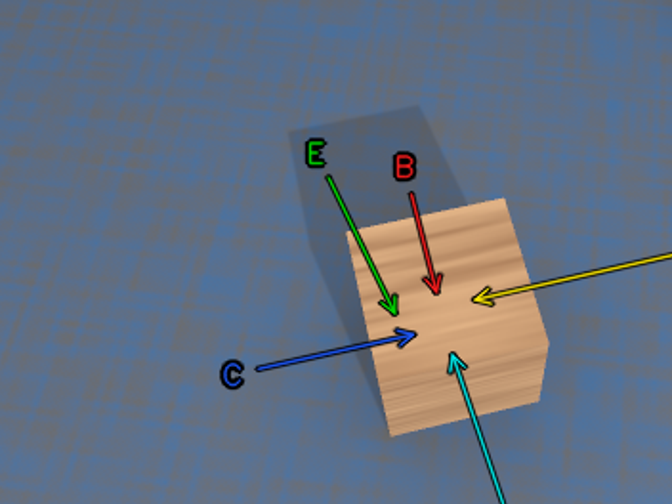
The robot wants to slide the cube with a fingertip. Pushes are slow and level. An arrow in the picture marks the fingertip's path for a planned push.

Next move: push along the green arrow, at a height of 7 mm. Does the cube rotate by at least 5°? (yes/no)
yes
